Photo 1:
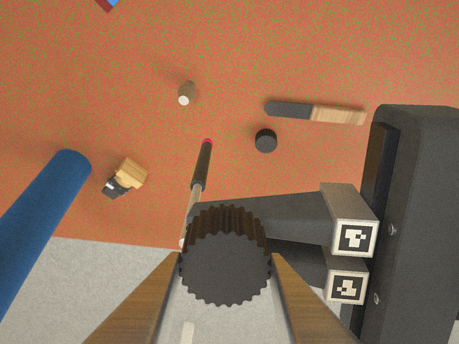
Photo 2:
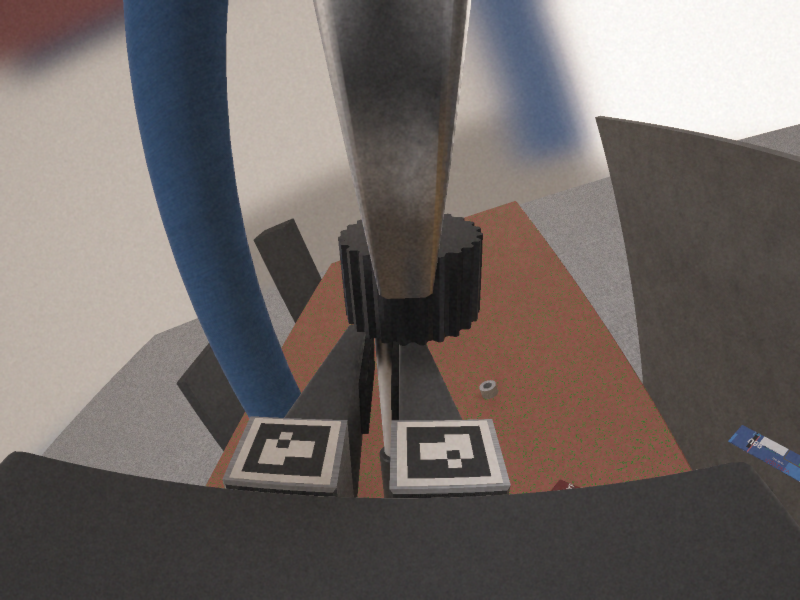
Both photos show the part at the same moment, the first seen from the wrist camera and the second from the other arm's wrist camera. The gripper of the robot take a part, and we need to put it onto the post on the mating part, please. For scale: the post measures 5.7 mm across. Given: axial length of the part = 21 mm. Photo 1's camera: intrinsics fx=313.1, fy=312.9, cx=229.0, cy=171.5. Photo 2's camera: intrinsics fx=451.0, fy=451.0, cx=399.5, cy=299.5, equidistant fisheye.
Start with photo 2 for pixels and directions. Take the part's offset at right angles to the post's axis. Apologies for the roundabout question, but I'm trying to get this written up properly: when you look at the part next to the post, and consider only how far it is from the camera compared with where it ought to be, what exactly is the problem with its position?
It's too close to the camera
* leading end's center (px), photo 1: [225, 239]
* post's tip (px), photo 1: [184, 244]
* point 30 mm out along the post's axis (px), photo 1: [174, 291]
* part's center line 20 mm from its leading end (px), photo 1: [225, 270]
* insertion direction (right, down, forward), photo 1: [0.00, -0.37, 0.93]
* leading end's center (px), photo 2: [412, 308]
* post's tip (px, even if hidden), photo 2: [381, 305]
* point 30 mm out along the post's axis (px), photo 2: [375, 209]
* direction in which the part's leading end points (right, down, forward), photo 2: [0.04, 0.88, 0.47]
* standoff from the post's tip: 9 mm
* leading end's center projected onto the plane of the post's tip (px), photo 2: [413, 338]
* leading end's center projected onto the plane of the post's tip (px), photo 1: [225, 227]
